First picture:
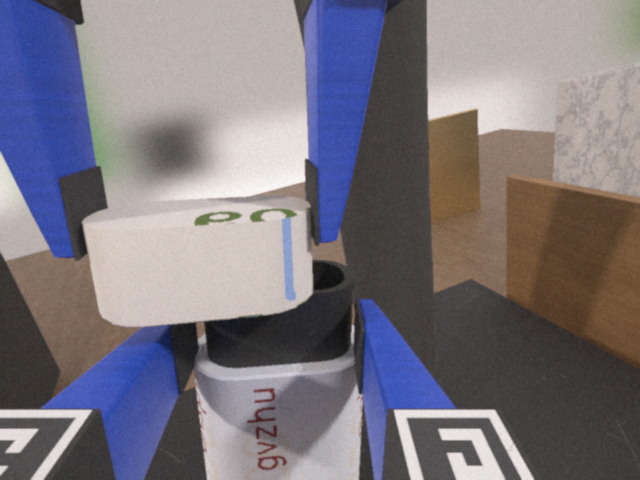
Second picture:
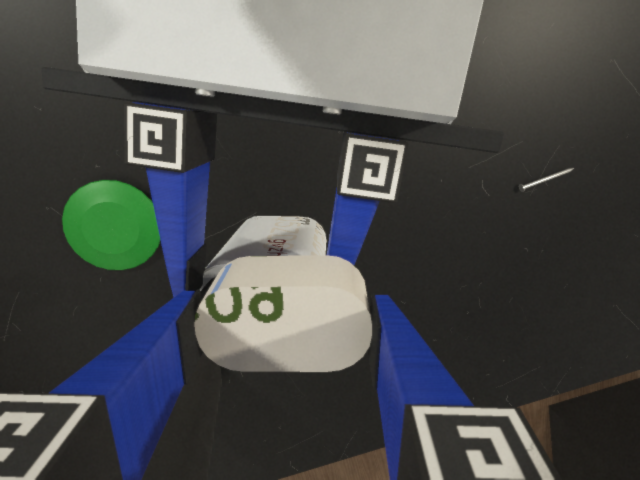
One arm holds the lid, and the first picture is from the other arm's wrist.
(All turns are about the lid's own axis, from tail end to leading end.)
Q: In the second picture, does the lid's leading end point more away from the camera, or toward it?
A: Away

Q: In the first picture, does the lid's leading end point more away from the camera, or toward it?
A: Away

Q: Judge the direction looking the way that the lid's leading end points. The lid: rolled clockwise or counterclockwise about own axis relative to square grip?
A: Counterclockwise
